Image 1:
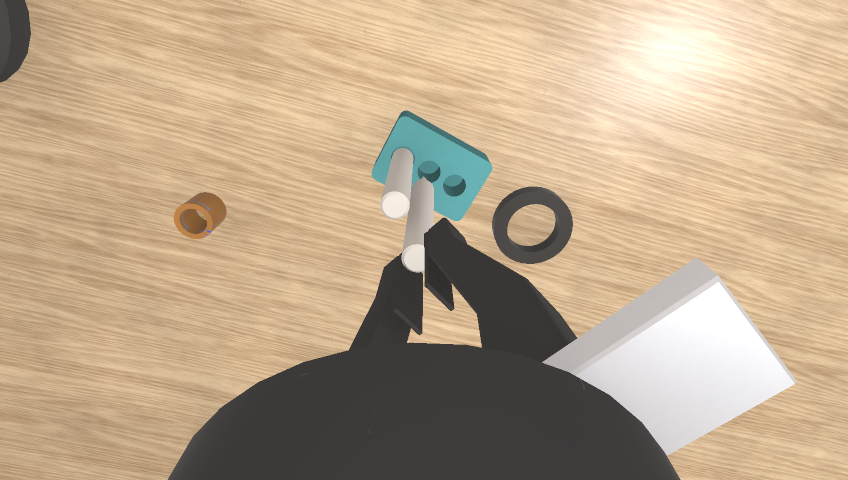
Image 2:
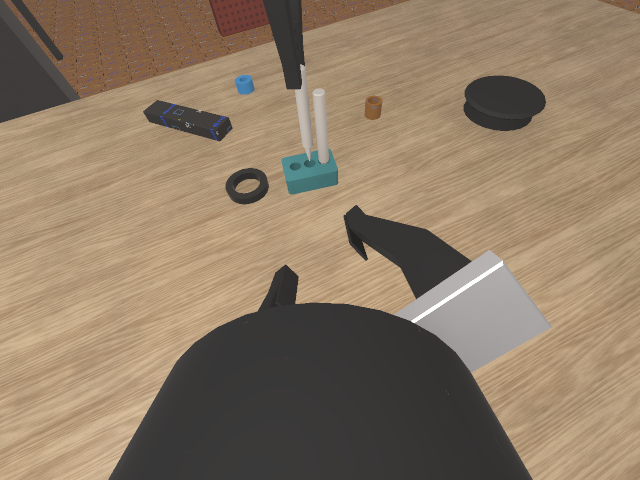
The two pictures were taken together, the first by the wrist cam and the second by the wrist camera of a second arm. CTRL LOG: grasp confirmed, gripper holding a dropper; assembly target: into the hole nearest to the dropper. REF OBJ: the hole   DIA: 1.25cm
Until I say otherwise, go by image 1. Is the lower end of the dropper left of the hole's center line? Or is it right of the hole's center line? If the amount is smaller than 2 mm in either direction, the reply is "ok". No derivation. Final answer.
Left

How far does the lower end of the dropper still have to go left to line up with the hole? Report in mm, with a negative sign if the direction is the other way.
-2.9

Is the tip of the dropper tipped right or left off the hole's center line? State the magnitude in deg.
Right, 1°

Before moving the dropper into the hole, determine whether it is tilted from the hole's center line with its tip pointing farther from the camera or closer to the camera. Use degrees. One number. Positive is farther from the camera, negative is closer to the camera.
-1

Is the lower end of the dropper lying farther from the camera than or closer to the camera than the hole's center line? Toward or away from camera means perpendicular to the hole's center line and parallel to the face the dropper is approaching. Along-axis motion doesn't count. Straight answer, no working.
Farther

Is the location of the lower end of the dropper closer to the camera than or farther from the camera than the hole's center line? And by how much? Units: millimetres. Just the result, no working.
Farther, 3.3 mm
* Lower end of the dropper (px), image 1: (423, 178)
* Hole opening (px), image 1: (428, 172)
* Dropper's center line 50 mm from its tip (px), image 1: (420, 211)
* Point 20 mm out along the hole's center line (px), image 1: (429, 182)
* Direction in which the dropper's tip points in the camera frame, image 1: [0.02, -0.42, 0.91]
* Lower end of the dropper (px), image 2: (309, 160)
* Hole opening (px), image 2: (309, 163)
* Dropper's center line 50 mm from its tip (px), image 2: (304, 118)
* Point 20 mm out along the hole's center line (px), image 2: (307, 148)
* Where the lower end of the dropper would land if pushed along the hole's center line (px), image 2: (309, 160)
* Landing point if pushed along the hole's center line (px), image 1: (423, 178)

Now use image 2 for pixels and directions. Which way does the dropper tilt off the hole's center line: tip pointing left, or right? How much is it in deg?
0°
